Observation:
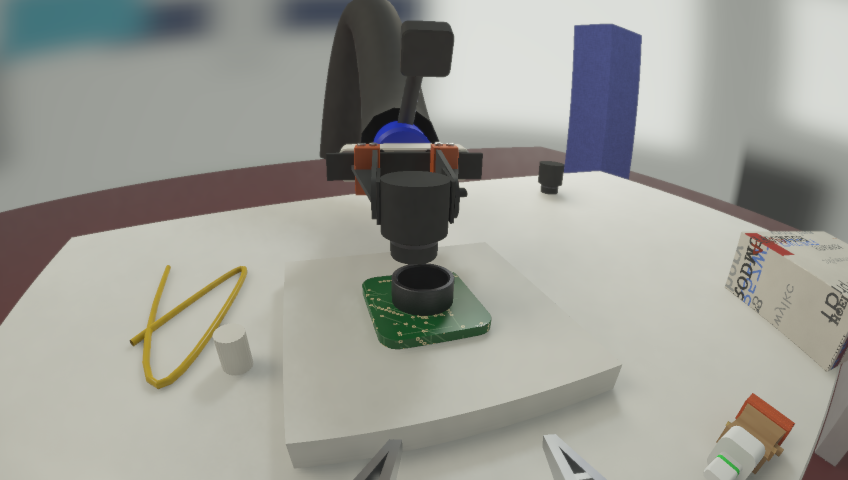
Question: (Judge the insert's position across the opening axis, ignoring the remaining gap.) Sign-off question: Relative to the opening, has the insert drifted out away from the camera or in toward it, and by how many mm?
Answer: Out away from the camera, 3 mm

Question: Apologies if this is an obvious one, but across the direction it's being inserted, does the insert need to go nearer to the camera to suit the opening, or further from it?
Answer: nearer

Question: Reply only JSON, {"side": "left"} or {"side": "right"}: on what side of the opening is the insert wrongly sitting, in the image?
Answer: {"side": "left"}

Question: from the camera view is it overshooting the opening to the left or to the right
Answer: to the left

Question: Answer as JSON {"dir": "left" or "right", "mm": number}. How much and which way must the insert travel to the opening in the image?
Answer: {"dir": "right", "mm": 5}
